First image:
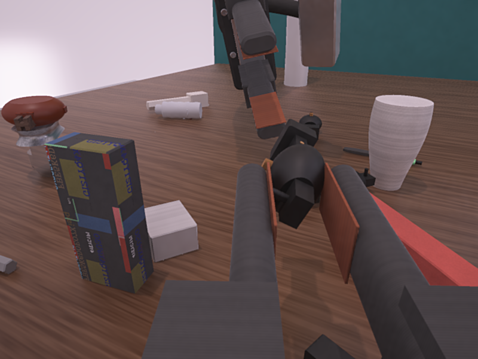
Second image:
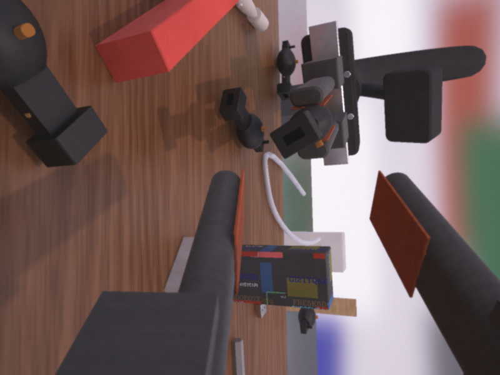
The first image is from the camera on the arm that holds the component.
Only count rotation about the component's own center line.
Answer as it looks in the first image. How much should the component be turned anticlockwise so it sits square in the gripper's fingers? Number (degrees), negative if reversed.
25
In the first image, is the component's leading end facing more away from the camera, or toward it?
Away
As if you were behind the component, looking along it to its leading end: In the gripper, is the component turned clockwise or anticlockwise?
Clockwise
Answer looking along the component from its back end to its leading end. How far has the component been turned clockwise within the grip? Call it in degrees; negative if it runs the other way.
25
